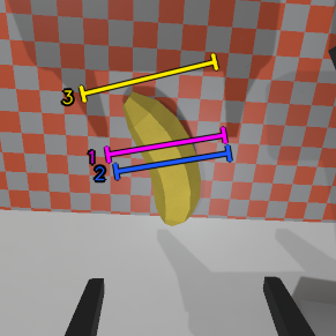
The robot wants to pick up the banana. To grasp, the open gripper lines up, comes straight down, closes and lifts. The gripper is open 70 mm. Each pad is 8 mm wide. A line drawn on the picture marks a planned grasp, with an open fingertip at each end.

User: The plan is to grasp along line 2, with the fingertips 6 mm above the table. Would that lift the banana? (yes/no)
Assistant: yes
